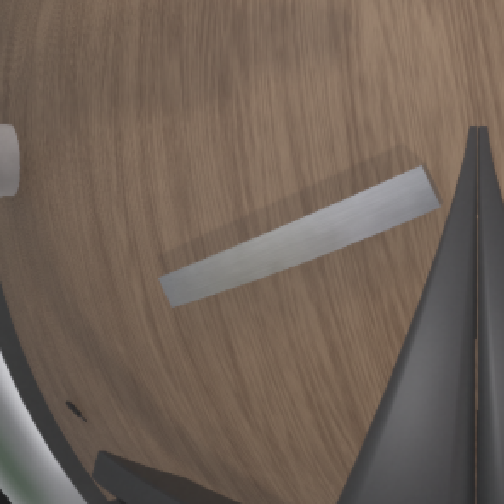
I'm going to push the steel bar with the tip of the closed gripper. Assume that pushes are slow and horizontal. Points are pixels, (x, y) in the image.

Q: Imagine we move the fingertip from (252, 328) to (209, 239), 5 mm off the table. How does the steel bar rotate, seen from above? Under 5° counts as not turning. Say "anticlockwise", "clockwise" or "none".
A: clockwise
